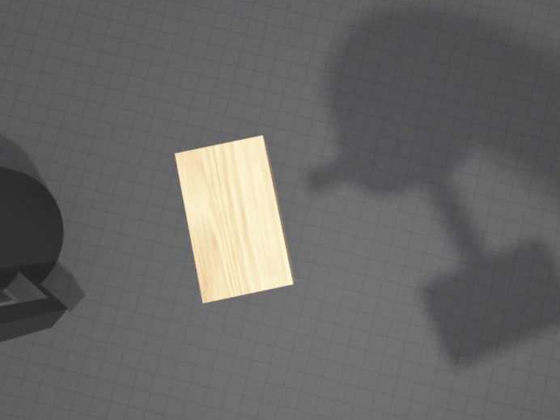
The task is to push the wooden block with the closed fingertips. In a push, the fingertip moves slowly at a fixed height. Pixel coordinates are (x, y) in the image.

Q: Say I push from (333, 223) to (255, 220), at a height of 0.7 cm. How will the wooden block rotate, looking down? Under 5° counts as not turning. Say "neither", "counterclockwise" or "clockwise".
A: neither
